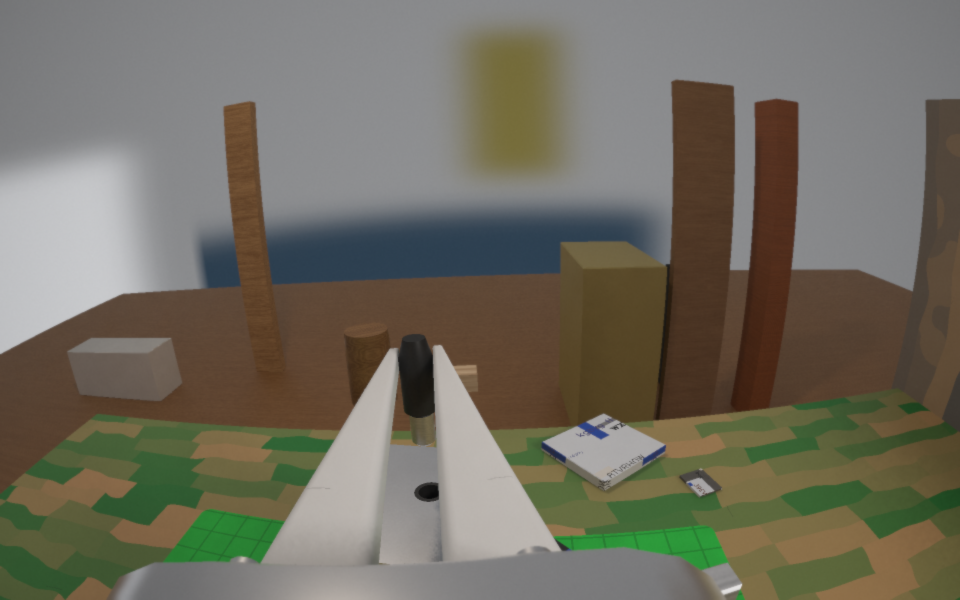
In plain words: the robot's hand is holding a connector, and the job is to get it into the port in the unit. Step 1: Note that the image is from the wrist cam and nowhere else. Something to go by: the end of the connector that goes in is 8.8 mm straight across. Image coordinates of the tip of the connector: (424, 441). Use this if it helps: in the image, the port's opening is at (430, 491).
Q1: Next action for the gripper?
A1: It's lined up and straight, so guide it straight in.
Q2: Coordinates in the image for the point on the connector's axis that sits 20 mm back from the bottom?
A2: (419, 393)
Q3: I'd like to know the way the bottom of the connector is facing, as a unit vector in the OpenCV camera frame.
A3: [0.04, 0.96, 0.29]
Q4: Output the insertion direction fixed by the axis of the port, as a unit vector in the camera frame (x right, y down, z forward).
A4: [0.04, 0.96, 0.29]
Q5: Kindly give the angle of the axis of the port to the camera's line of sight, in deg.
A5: 52
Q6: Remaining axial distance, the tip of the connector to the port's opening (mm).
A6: 23.5 mm
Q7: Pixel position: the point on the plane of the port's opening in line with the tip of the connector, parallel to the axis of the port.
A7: (430, 491)
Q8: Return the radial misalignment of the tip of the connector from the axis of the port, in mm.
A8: 0.0
